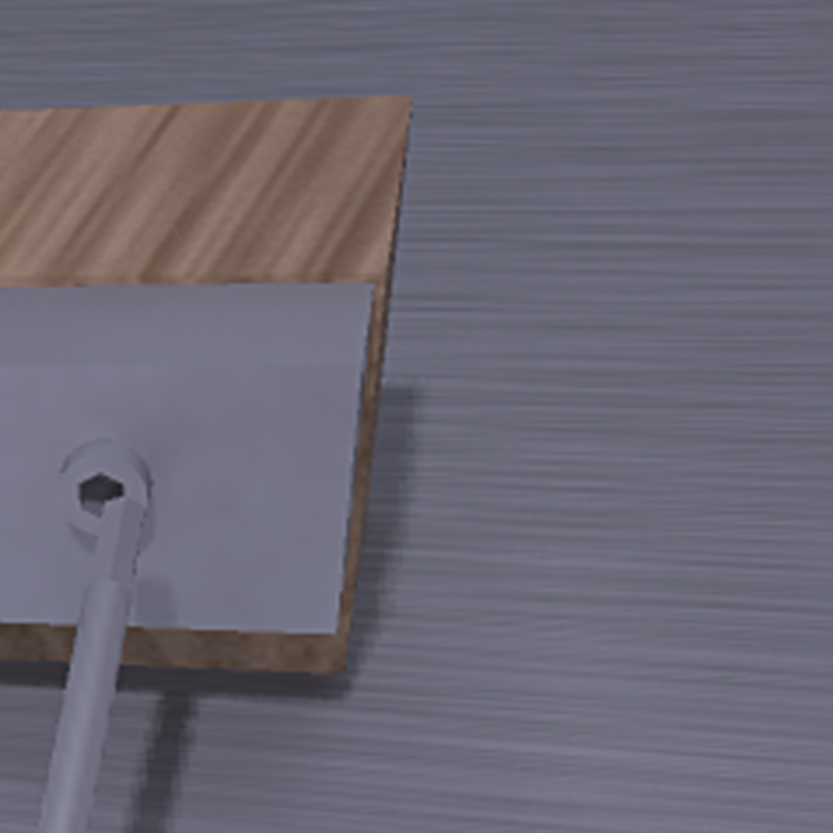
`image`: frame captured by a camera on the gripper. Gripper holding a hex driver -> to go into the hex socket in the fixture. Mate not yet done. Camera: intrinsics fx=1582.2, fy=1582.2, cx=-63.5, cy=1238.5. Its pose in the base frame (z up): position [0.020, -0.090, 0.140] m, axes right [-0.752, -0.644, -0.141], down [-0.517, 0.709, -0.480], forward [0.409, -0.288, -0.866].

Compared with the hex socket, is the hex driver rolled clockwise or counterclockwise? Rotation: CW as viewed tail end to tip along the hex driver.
Clockwise
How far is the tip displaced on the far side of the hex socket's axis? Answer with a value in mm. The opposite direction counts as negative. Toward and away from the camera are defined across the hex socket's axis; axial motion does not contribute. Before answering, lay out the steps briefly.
Tip at (124, 510), hex socket at (102, 496)
Gap along the axis ≈ 4.7 mm
Pushed straight in, it lands at (132, 479)
Its miss has a component of 24.4 px toward the camera
Scale that way ≈ 8.77 px/mm
Offset = 24.4 / 8.77 = 2.8 mm
Final answer: -2.8
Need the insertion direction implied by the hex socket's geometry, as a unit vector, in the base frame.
[0.47, -0.88, 0.00]
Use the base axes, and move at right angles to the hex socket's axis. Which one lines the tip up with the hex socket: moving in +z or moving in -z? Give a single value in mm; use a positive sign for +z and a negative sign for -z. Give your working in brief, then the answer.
Move right ≈ -2.5 mm, along [-0.85, -0.45, -0.26]
Move away from the camera ≈ 2.8 mm, along [0.23, 0.12, -0.97]
z: -2.5 × -0.26 + 2.8 × -0.97 = -2.1 mm
Final answer: -2.1
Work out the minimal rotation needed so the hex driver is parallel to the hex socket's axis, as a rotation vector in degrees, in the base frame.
[10, 5, 0]
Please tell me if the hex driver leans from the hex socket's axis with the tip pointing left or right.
Left
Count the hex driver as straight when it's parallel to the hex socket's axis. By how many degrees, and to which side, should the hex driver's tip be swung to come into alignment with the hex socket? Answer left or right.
3 degrees, right
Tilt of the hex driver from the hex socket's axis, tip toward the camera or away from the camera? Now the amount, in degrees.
Toward, 11°
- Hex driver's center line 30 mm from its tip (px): (73, 775)
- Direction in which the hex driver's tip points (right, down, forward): [0.19, -0.95, 0.26]
